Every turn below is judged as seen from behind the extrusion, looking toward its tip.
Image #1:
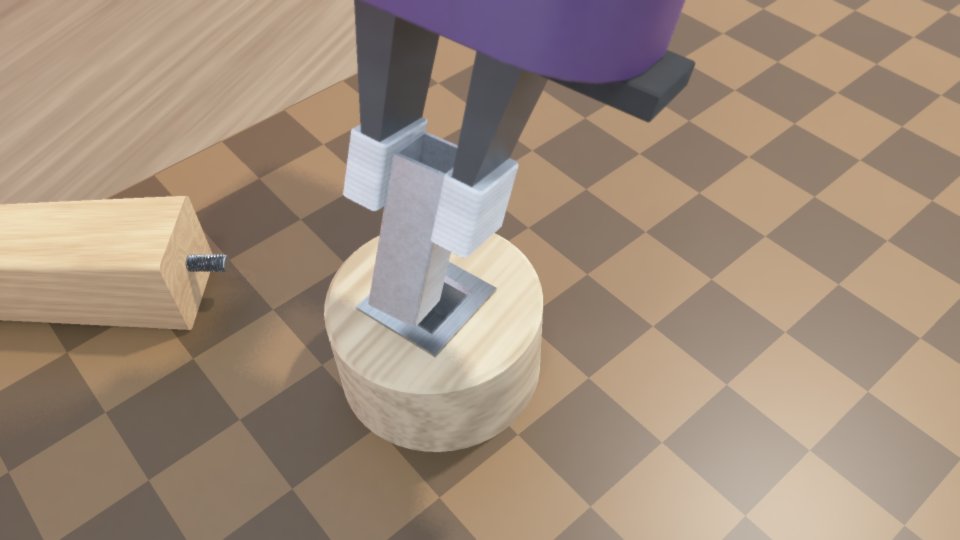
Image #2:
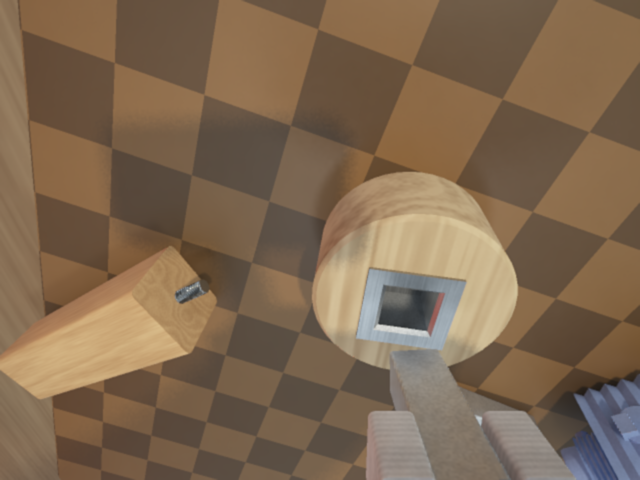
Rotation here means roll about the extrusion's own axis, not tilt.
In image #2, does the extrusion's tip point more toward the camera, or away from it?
away
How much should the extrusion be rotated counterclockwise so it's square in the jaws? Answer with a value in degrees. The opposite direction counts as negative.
-3
